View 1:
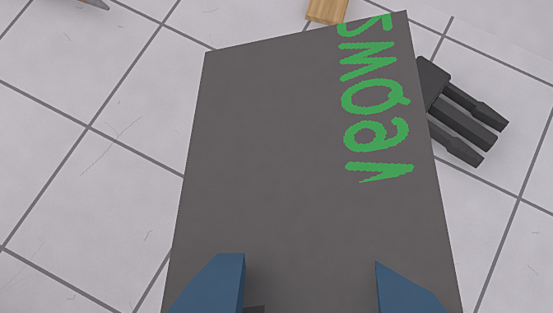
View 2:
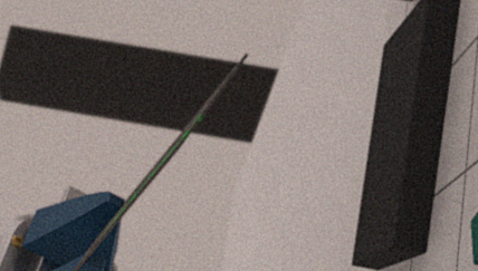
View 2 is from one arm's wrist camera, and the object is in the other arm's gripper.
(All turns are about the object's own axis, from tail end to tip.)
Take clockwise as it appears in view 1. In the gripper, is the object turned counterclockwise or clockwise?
counterclockwise

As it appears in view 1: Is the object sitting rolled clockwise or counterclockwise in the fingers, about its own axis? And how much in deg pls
counterclockwise, 15°

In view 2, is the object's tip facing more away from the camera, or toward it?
toward
